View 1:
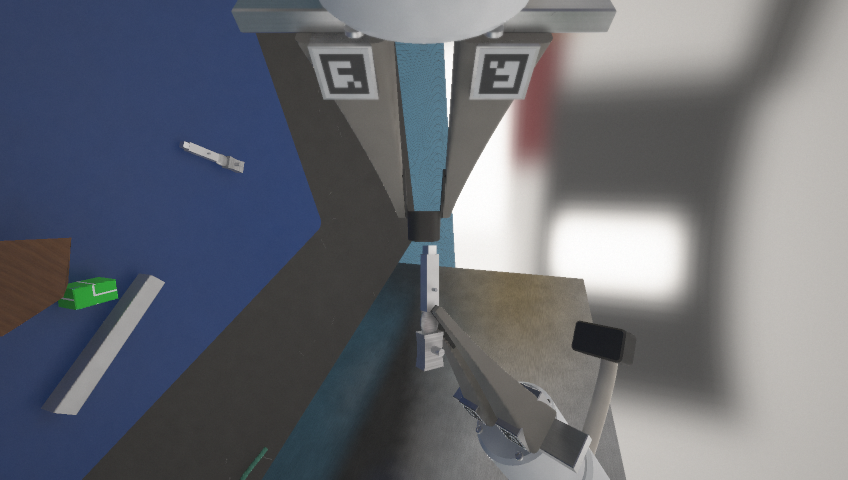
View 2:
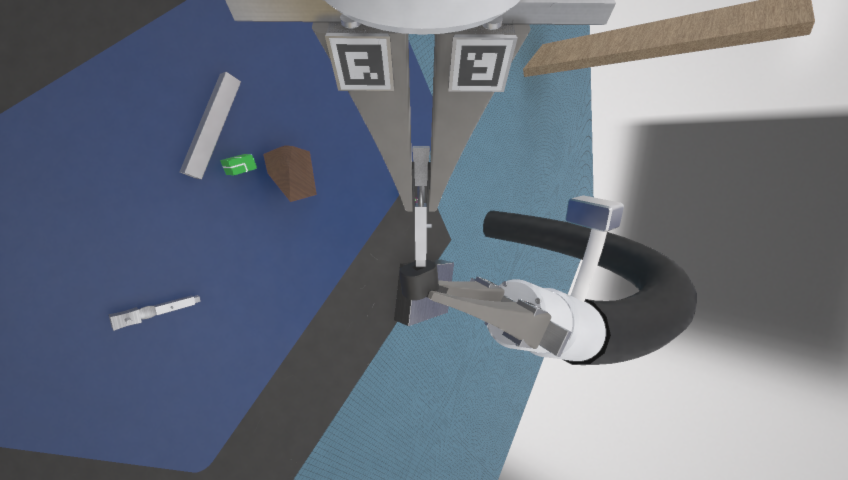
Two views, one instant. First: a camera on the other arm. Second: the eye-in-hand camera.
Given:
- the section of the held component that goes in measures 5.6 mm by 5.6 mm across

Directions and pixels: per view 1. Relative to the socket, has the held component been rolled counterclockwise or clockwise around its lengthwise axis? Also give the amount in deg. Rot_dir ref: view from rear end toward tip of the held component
Can't tell exactly from this view: probably between 54° clockwise and 25° clockwise. I'd look again from closer, or from another side.
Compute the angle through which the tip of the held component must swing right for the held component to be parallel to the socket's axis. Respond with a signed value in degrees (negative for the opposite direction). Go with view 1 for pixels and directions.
0
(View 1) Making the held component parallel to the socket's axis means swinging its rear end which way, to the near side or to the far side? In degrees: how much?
Far side, 7°
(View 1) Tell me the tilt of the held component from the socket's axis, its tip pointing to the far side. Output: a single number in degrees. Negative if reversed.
7
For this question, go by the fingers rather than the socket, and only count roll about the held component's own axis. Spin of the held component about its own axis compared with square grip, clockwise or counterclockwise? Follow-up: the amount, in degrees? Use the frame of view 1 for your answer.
Hard to tell from this view: probably between 17° clockwise and 12° counterclockwise. A closer look or another angle would help.
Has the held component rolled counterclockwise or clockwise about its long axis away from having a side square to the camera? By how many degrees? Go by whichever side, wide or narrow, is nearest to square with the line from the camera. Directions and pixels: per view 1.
Can't tell exactly from this view: probably between 54° clockwise and 7° clockwise. A closer look or another angle would help.
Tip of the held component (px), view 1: (429, 245)
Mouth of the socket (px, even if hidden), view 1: (423, 239)
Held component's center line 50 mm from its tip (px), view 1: (429, 335)
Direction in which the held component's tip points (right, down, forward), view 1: [0.00, -1.00, 0.02]
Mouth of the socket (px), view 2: (418, 267)
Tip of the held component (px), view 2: (420, 264)
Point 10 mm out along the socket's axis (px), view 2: (416, 252)
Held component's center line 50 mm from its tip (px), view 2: (421, 179)
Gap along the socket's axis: 3 mm
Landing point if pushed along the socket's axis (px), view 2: (421, 269)
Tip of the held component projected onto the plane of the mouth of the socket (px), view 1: (429, 239)
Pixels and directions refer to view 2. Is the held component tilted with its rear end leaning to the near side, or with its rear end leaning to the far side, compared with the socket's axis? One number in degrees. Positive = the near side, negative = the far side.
-4
